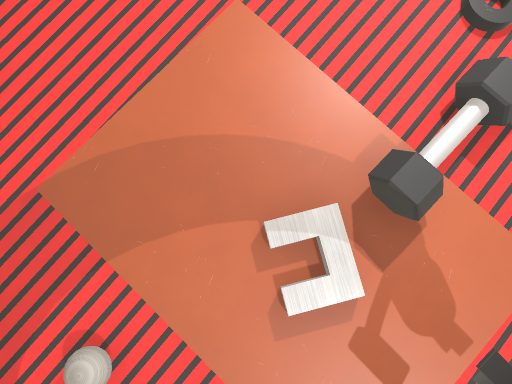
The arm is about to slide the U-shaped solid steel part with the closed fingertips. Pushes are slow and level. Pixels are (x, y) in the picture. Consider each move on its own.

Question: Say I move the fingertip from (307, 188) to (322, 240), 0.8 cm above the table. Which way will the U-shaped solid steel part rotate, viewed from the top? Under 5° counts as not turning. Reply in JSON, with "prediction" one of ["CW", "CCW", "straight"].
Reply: {"prediction": "CW"}

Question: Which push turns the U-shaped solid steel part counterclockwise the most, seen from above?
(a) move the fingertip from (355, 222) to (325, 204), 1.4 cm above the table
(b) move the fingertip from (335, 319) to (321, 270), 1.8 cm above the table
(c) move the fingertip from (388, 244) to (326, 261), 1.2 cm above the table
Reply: (a)

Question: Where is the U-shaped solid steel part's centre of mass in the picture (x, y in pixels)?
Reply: (317, 256)

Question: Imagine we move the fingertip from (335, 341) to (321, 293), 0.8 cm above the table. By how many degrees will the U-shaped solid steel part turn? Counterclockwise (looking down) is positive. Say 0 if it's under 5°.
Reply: 0

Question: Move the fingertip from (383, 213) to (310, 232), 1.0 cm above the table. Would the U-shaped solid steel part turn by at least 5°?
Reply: Yes

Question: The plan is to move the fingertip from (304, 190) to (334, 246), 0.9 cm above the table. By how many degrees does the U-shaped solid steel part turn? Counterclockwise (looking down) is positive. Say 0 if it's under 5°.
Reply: -21

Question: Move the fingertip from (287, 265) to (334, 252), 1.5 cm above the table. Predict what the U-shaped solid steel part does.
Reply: It slides along with almost no turn.

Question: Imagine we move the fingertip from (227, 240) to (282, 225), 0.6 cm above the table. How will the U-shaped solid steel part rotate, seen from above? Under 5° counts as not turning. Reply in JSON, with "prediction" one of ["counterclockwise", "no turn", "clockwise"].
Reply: {"prediction": "clockwise"}

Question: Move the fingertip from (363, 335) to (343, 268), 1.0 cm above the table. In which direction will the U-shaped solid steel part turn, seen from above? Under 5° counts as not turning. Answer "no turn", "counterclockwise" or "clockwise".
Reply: counterclockwise

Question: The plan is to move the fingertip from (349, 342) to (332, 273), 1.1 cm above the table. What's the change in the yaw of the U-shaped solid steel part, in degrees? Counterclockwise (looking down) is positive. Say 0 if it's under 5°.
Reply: 11

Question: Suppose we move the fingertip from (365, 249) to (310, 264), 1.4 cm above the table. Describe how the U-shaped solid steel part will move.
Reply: It slides, and turns clockwise by about 10° (seen from above).
